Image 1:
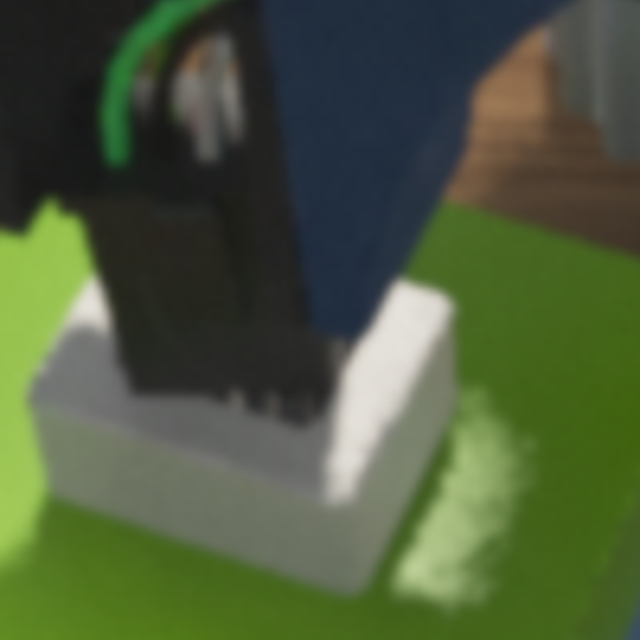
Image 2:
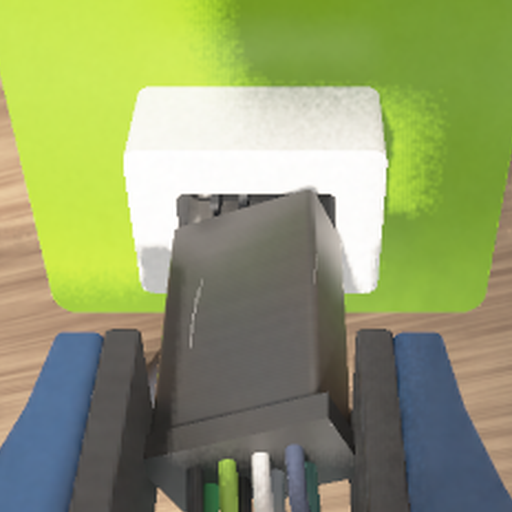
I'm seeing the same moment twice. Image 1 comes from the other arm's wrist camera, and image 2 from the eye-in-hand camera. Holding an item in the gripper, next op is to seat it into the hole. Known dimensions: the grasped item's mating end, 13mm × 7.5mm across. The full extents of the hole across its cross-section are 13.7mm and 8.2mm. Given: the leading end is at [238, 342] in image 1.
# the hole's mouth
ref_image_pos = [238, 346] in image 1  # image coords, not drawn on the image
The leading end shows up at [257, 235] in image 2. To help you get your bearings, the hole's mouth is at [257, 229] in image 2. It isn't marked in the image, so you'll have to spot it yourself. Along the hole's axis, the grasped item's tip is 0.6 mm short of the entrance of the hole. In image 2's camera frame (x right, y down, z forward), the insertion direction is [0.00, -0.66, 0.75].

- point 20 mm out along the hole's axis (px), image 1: [207, 137]
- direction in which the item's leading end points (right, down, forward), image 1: [0.06, 0.61, 0.79]
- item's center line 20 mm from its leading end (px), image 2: [252, 437]
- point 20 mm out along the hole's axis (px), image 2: [248, 413]
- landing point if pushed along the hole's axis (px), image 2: [258, 230]
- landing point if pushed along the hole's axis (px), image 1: [239, 348]
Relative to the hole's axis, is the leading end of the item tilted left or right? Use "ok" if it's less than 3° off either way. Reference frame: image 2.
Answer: ok
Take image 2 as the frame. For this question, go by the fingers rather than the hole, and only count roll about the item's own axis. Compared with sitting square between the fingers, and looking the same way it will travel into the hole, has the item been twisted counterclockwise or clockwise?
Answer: counterclockwise
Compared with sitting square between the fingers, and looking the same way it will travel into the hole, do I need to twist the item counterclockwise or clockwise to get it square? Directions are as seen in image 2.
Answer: clockwise
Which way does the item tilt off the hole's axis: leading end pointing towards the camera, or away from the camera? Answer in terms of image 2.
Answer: towards
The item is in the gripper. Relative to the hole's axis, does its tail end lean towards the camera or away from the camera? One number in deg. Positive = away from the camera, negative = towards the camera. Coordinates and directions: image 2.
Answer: 5.4
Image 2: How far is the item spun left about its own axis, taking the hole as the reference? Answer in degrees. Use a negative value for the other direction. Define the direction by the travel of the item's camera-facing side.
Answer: 22.0
